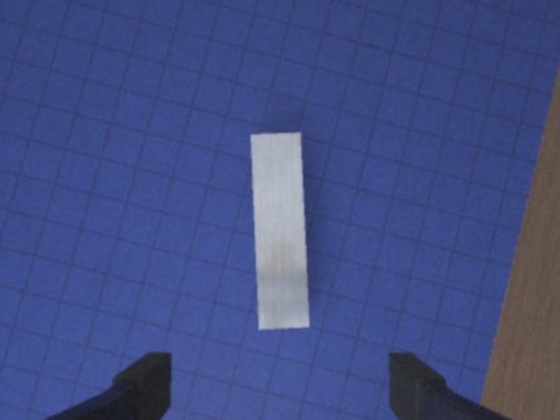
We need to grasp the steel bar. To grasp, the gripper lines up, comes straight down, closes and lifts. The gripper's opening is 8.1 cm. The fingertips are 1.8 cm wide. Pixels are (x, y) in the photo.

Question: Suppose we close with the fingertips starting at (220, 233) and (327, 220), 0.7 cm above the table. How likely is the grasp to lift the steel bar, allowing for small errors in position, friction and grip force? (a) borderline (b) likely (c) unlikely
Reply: b
